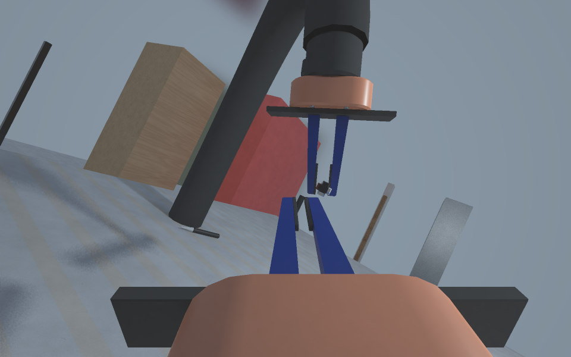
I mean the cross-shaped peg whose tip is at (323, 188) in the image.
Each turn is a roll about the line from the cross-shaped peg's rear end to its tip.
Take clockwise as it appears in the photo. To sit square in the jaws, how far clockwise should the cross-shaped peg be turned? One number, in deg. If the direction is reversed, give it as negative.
-20
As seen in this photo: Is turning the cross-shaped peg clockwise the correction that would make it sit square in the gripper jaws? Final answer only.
No
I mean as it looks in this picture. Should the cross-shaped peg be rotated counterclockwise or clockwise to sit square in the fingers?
Counterclockwise
